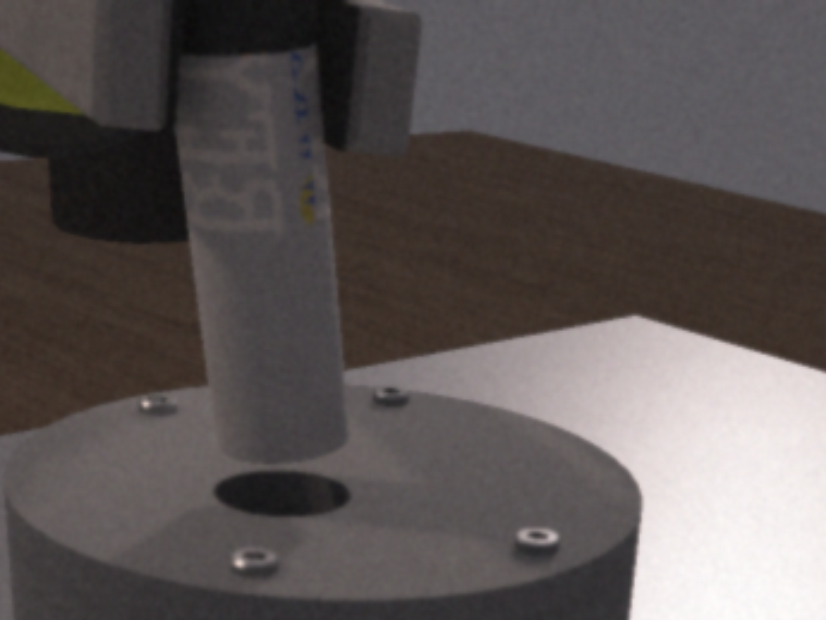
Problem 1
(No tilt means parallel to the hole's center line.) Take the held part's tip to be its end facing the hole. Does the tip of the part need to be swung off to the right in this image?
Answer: No.
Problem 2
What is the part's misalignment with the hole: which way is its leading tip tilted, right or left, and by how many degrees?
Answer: Right, 6 degrees
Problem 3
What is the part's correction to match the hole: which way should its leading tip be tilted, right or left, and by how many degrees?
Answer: Left, 6 degrees
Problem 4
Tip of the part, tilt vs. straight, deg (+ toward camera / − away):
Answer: -2°
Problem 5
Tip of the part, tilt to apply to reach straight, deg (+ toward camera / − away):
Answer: 2°
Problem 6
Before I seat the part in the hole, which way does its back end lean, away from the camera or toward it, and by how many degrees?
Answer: Toward the camera, by 2 degrees.
